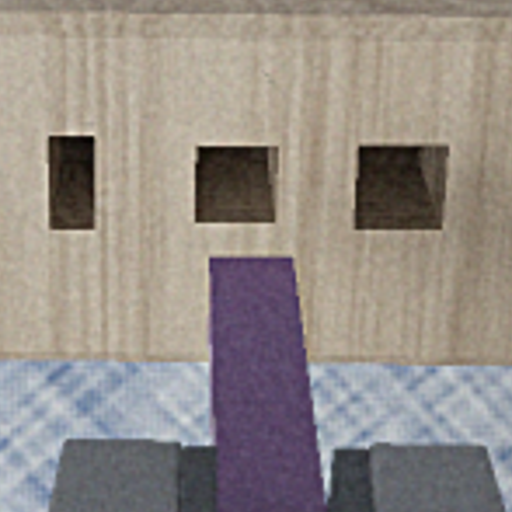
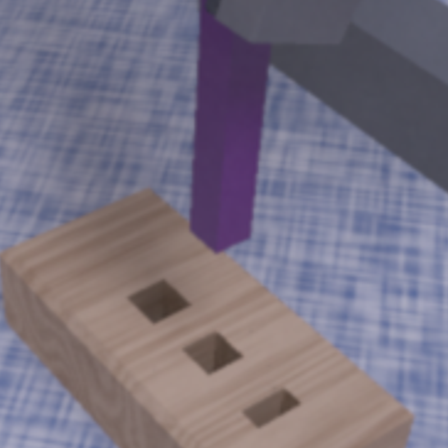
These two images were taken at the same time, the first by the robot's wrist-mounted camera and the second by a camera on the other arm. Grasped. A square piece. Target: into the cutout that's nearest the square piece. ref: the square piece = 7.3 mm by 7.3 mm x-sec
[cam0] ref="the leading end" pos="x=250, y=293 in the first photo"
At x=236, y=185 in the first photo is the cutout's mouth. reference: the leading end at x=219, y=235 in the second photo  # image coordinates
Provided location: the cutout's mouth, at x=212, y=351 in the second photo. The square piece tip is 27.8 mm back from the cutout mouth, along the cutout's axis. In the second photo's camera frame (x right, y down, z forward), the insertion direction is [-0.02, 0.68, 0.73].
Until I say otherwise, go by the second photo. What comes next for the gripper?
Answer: It's lined up and straight, so guide it straight in.
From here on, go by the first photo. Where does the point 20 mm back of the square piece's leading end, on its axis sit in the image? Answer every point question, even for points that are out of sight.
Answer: x=257, y=394
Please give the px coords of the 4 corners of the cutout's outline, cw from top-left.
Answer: x=196, y=146, x=278, y=147, x=275, y=224, x=194, y=223
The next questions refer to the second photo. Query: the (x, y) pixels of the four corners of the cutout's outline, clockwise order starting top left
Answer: x=181, y=348, x=216, y=329, x=244, y=355, x=208, y=375
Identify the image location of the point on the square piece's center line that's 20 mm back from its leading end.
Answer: x=227, y=134
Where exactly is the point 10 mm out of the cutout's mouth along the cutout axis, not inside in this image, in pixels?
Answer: x=215, y=313
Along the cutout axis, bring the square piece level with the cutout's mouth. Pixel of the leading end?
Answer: x=211, y=350
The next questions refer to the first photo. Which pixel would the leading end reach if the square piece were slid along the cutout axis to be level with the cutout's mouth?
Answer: x=240, y=185
